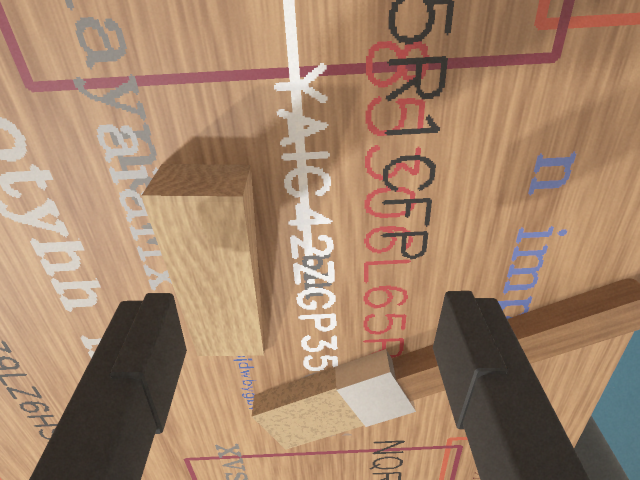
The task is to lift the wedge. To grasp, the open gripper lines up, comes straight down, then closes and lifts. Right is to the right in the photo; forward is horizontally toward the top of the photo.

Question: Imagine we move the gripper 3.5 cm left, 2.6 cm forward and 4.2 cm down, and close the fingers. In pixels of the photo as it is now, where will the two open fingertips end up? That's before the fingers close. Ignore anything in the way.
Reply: [86, 172] and [311, 171]

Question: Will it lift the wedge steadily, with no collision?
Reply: Yes
